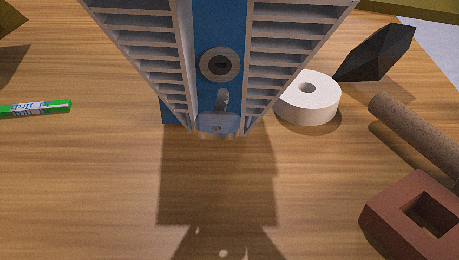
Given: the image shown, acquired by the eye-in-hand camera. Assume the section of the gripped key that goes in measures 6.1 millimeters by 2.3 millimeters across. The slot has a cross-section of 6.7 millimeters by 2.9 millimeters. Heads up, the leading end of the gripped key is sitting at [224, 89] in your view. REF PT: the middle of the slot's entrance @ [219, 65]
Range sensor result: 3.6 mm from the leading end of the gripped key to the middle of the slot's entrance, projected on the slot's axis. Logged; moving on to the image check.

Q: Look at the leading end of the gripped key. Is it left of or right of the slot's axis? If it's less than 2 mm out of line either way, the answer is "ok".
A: right
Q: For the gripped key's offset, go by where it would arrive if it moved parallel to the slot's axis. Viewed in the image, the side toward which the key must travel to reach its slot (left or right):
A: Left
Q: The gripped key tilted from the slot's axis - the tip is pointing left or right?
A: right
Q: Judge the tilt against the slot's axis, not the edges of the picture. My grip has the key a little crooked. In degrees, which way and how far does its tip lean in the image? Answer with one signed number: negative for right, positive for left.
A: -4°
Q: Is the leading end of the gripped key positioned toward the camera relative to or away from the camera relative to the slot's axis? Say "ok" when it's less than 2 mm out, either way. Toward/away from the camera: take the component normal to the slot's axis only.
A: away
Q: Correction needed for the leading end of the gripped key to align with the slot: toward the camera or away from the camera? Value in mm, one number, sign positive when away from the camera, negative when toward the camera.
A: -12
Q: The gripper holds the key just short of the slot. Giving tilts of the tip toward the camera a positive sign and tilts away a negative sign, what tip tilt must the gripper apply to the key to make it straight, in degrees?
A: +13°
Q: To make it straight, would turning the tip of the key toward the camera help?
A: Yes
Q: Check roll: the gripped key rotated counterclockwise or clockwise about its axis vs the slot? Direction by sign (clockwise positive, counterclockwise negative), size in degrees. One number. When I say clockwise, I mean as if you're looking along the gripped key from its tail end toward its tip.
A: 1
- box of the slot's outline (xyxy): [213, 63, 226, 68]
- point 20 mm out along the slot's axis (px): [219, 88]
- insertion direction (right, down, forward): [0.00, -0.68, 0.73]
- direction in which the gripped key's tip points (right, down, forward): [0.07, -0.50, 0.86]
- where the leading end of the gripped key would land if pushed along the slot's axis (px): [224, 85]
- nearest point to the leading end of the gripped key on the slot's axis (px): [219, 69]
